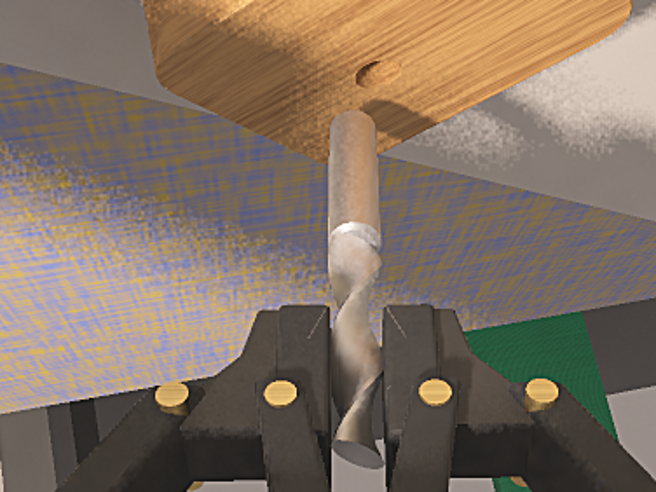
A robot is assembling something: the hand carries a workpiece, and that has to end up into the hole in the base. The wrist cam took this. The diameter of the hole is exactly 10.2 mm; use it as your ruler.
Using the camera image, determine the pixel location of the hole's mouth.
(378, 74)
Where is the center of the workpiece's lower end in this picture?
(352, 127)
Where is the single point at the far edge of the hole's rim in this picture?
(381, 86)
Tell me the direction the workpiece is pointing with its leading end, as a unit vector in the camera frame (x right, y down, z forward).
[-0.03, -0.72, 0.69]
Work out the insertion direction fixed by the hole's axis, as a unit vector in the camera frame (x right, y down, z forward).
[-0.21, -0.94, 0.25]
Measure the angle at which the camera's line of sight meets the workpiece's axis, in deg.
33°
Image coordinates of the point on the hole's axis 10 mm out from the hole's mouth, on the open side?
(389, 116)
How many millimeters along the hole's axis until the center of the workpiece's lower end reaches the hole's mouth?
9.3 mm
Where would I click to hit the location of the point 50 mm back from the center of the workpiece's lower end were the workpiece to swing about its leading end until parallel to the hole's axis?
(406, 355)
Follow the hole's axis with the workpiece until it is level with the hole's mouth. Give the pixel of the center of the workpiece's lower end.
(343, 88)
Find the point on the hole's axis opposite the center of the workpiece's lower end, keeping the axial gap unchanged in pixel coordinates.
(388, 113)
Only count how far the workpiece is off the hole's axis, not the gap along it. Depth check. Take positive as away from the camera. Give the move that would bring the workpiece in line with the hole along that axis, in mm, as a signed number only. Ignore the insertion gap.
-2.1
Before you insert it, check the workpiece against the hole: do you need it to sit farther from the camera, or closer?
Closer
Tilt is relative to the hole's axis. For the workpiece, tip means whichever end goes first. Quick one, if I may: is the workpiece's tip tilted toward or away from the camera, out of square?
Away
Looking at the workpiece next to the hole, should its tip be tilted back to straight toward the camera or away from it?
Its tip should be tilted back toward the camera.
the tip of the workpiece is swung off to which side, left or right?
right
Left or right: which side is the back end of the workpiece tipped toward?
Left
